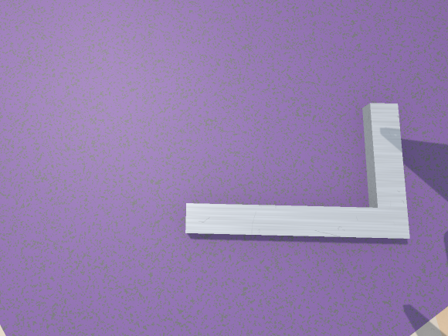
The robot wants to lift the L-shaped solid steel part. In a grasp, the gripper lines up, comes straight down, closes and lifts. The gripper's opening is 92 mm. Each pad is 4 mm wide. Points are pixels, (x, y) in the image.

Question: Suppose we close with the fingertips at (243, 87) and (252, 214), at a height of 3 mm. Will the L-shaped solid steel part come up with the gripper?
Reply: No
